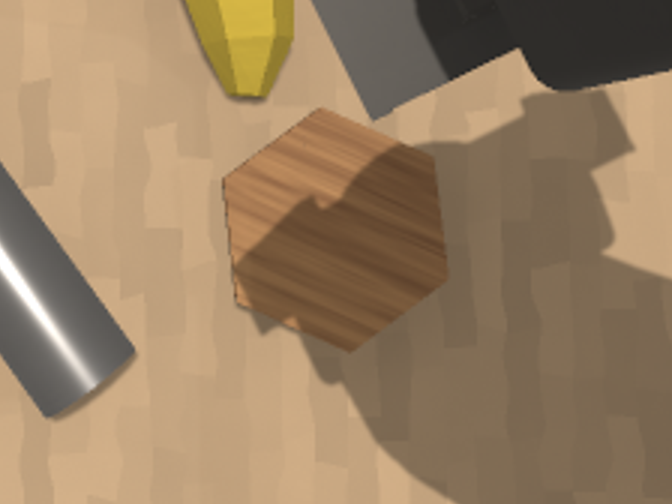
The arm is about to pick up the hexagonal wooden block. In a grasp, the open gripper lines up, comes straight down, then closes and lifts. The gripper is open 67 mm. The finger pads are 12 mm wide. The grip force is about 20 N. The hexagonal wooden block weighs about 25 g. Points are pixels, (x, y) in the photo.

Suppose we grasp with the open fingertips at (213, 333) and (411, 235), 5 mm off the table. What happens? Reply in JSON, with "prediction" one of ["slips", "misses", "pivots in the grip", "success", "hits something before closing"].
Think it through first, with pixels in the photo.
Way in: a finger hits the hexagonal wooden block at (428, 252).
Answer: {"prediction": "hits something before closing"}
